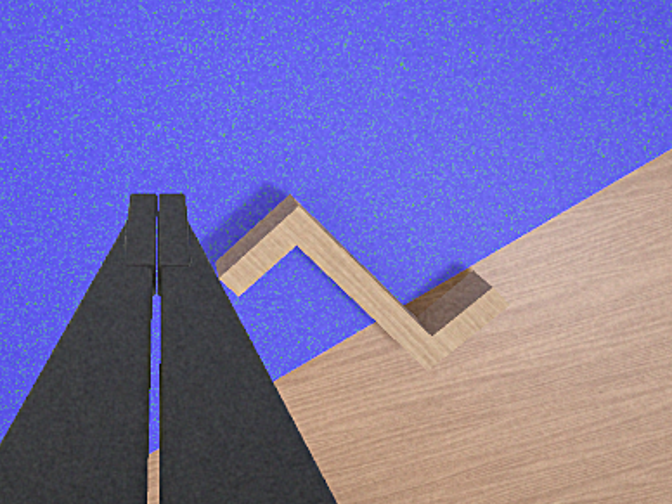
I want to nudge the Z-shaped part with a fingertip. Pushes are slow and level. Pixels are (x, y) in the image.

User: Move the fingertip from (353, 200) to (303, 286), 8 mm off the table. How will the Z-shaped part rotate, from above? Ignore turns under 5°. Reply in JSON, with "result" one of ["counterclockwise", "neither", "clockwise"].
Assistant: {"result": "counterclockwise"}
